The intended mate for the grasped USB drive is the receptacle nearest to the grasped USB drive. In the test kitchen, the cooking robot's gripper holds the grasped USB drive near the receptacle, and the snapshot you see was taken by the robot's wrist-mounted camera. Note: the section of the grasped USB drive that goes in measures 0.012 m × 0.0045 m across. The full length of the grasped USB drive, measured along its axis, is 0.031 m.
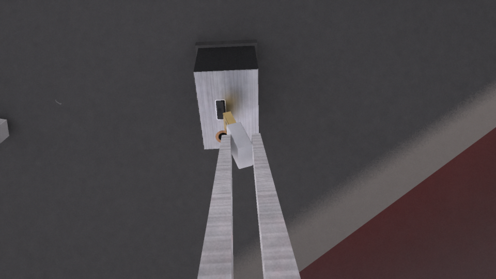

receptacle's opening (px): [221, 109]
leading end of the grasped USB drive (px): [227, 120]
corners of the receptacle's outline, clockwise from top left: [215, 100], [224, 100], [226, 118], [217, 119]
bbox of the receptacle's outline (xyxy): [215, 100, 226, 119]
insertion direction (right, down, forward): [-0.05, -0.59, 0.80]
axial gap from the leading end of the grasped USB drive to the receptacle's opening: 4.8 mm
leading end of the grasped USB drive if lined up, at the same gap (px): [220, 114]
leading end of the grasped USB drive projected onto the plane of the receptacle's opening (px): [227, 115]
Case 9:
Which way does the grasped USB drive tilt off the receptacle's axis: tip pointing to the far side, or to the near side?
near side
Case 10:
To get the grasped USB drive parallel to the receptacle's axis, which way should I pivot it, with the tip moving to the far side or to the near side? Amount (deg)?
5° to the far side
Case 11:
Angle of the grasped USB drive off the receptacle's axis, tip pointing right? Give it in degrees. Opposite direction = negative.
-18
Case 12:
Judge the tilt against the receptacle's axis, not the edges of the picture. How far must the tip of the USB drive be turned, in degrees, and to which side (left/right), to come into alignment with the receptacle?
18 degrees, right
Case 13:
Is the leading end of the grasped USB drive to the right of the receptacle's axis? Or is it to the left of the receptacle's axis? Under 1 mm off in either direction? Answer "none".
right
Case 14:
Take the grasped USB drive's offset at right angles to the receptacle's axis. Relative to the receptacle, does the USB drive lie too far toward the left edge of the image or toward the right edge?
It lies too far toward the right edge.
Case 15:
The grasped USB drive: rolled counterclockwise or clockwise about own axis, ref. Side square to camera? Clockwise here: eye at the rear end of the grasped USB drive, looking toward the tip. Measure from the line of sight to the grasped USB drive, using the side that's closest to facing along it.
clockwise
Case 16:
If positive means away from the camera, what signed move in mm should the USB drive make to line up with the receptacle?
-3.8 mm
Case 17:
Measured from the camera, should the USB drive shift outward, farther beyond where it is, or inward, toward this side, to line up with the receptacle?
Inward
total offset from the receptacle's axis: 5.2 mm
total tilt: 18°
